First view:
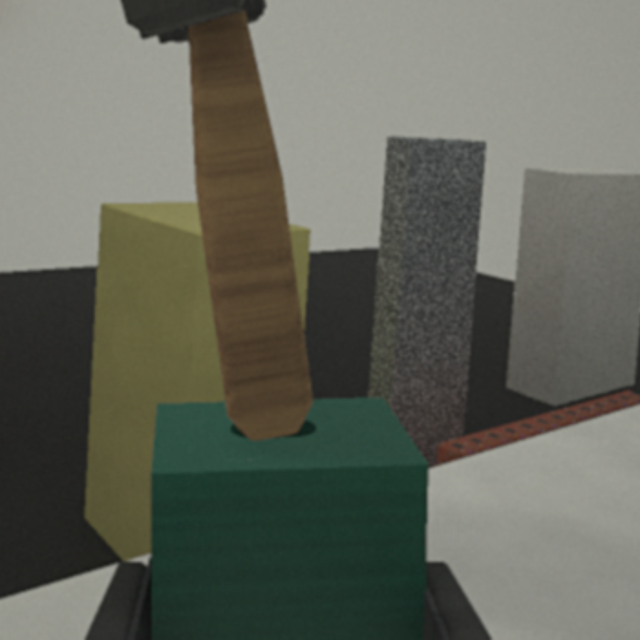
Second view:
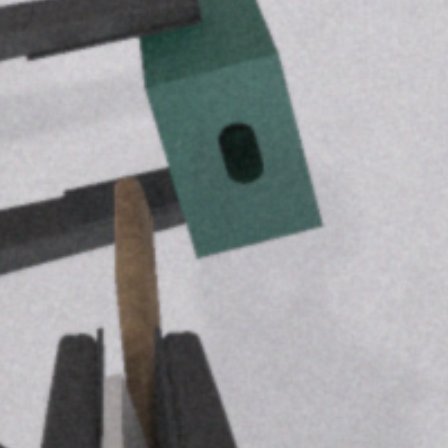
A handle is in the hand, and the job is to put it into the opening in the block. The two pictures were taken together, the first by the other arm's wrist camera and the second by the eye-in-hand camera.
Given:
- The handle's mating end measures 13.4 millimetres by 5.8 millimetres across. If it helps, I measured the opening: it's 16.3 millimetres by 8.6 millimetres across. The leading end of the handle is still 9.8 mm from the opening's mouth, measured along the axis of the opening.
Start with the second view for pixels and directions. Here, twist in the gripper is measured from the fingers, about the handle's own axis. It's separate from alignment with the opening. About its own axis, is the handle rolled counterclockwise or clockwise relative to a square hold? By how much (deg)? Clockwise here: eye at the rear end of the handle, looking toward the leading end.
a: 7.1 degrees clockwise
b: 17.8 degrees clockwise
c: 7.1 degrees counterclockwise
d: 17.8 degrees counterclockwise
d

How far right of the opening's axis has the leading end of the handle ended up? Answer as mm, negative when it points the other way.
-25.3

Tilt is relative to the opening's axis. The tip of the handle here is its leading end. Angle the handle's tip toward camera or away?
toward

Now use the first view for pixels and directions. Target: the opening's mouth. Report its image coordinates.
(273, 427)

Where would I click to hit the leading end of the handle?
(273, 432)

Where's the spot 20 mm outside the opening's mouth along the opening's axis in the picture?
(274, 323)

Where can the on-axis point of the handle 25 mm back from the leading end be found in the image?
(252, 275)

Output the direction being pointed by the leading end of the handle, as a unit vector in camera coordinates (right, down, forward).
[0.13, 0.99, 0.07]

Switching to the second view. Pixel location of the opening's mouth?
(241, 153)

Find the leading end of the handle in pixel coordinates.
(133, 196)

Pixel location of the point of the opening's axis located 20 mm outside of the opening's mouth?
(255, 207)

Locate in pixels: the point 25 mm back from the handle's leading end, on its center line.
(136, 258)

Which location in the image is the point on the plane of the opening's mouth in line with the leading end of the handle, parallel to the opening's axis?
(131, 170)

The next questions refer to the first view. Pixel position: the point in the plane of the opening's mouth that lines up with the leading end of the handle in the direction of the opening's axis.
(273, 494)
